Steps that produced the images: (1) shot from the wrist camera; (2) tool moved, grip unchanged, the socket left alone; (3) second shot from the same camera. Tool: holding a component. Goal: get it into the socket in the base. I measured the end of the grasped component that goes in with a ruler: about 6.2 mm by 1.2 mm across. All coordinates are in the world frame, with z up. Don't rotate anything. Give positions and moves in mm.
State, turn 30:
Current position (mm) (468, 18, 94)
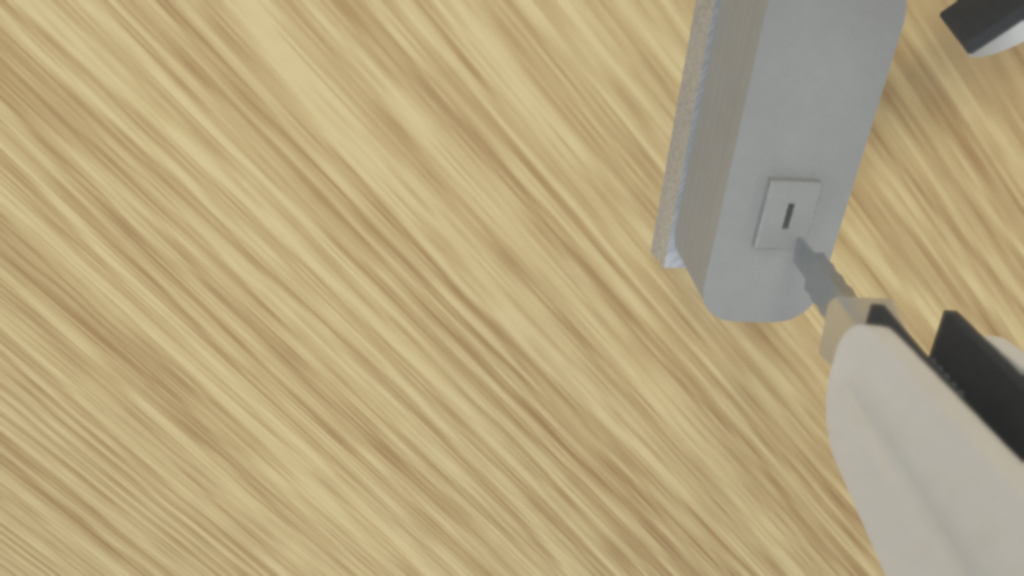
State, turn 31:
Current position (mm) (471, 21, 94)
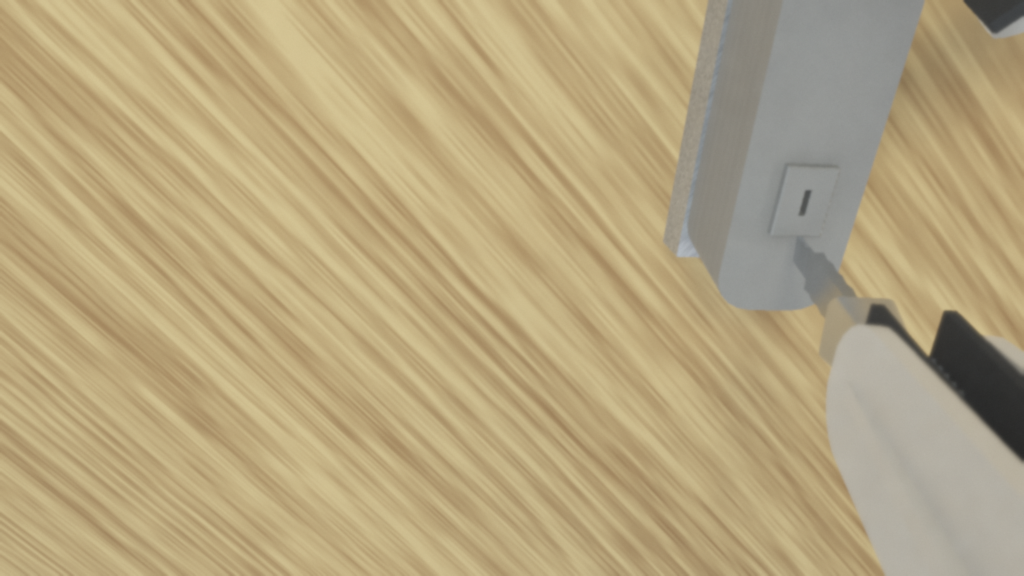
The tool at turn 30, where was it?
(468, 18, 94)
